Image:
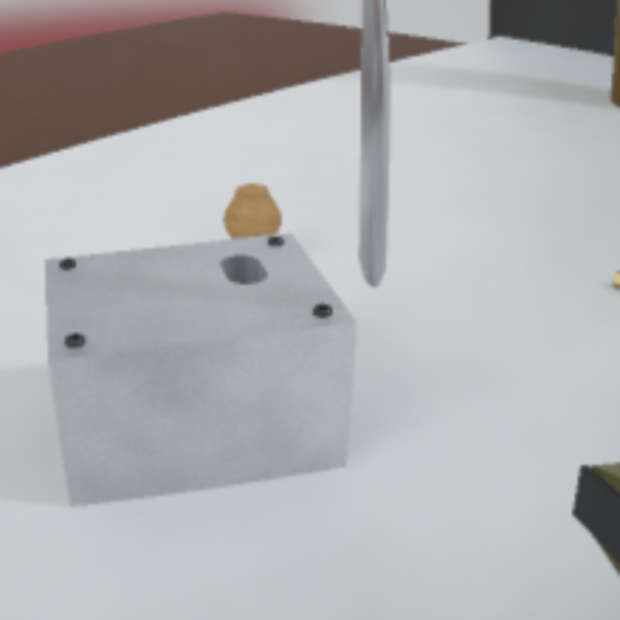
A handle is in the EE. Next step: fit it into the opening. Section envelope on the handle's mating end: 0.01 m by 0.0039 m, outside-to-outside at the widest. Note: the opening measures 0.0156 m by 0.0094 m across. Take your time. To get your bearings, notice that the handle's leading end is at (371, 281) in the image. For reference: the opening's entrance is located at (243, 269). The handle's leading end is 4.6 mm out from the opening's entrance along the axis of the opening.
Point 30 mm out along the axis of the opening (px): (241, 141)
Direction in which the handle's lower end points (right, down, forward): [0.06, 0.93, 0.36]
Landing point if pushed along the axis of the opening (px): (370, 301)
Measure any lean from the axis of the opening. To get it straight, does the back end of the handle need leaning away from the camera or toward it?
Toward the camera
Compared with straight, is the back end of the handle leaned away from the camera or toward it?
Away from the camera
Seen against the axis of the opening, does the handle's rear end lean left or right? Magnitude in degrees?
Left, 1 degree
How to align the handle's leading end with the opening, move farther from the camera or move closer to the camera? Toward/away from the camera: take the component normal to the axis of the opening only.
Farther
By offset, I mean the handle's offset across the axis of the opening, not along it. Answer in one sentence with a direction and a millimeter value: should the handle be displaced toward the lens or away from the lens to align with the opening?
It should be displaced 14.4 mm away from the lens.
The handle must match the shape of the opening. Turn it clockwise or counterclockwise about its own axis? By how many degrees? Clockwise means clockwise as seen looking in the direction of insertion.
Can't tell exactly from this view: probably between 1 degree clockwise and 27 degrees counterclockwise. A closer look or another angle would help.
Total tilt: 3 degrees
